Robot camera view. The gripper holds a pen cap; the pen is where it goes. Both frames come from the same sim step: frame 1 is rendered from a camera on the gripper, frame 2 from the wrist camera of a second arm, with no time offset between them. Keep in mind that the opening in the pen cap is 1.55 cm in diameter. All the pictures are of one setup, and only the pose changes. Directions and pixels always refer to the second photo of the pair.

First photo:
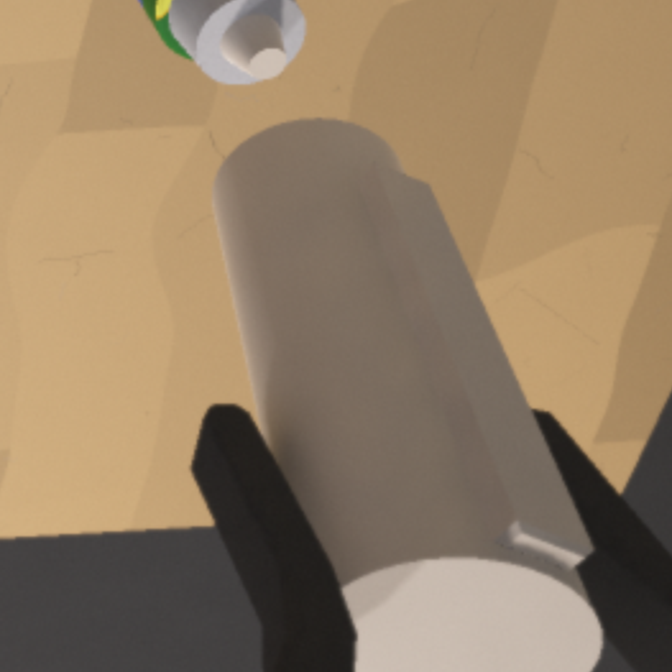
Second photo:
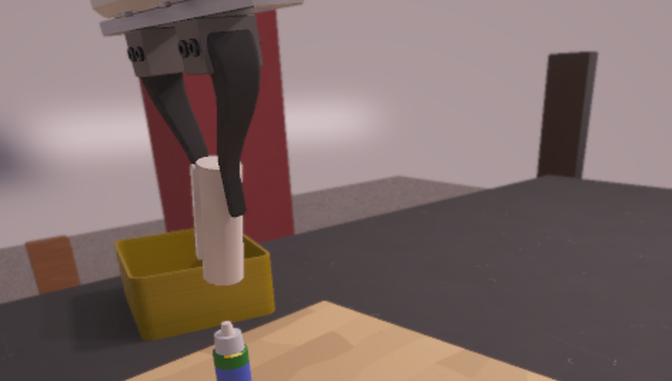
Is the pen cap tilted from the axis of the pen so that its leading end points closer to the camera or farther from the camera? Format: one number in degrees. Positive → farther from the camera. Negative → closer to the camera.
11
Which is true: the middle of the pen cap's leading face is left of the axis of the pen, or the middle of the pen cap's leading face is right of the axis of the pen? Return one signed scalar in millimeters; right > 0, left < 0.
1.9
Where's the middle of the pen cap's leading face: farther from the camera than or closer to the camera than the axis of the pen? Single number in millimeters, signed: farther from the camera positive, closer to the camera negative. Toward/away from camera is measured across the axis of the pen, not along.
-5.9
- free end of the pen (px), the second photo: [226, 323]
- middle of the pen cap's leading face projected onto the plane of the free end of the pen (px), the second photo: [230, 327]
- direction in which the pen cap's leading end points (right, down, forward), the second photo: [-0.10, 0.84, 0.54]

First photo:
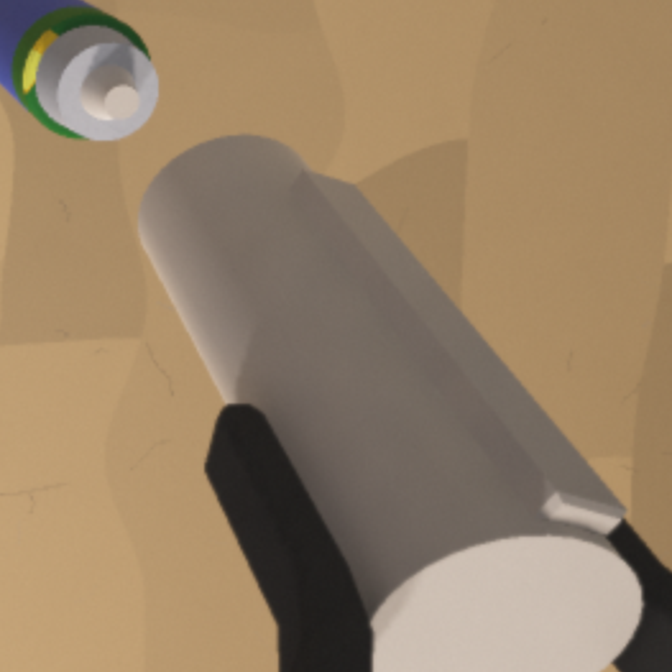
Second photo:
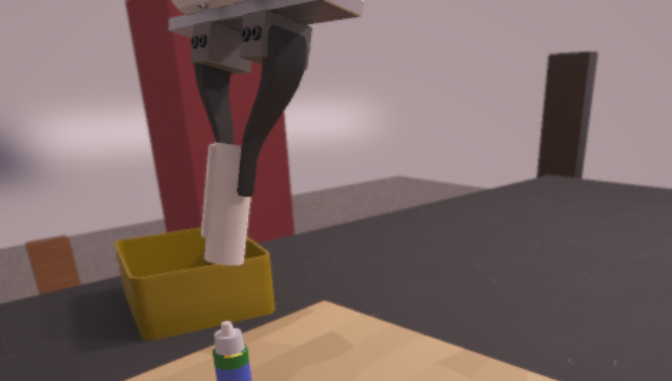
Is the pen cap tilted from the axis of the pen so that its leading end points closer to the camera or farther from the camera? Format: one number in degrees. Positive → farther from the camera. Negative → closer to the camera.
-6
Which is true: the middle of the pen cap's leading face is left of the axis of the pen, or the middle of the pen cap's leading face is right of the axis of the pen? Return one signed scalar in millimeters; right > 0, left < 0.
3.1
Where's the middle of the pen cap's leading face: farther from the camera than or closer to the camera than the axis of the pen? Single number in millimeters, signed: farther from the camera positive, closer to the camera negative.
3.1
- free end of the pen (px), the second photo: [226, 323]
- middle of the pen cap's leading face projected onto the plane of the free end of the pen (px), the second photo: [232, 319]
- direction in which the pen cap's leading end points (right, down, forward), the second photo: [-0.16, 0.96, 0.24]

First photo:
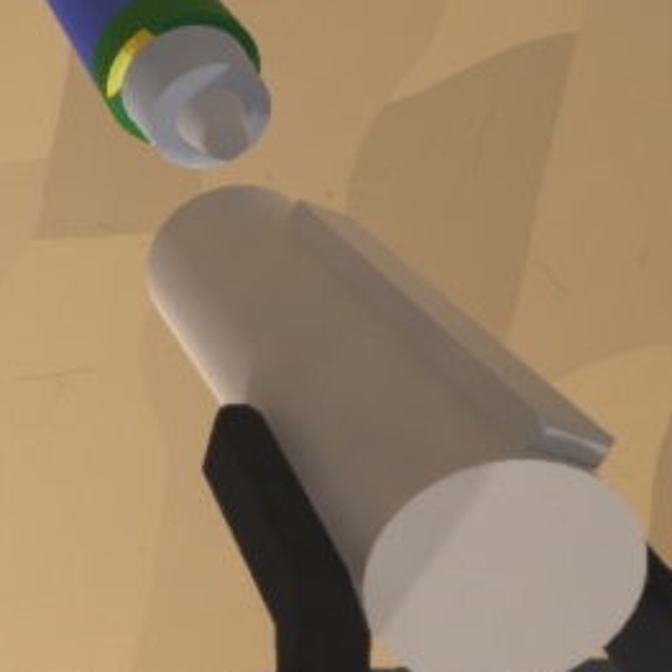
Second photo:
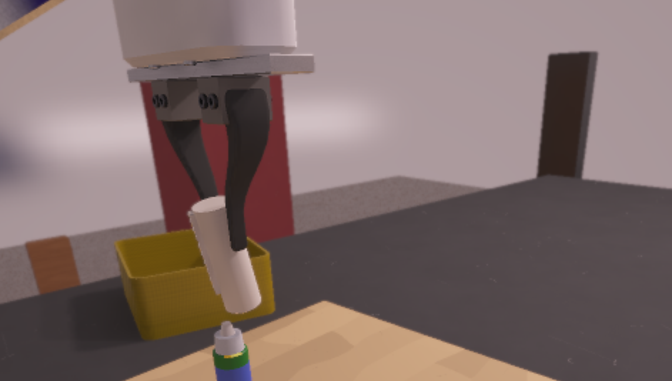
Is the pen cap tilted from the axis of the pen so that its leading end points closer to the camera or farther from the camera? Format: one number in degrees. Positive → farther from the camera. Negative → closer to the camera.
8
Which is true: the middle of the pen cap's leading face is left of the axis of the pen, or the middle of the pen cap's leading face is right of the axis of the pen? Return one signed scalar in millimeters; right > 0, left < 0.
9.9
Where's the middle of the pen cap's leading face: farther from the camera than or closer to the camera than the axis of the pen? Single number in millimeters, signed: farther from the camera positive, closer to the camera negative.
5.2
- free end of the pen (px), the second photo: [226, 323]
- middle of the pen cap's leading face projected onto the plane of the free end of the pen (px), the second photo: [245, 316]
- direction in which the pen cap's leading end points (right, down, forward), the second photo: [0.15, 0.82, 0.54]
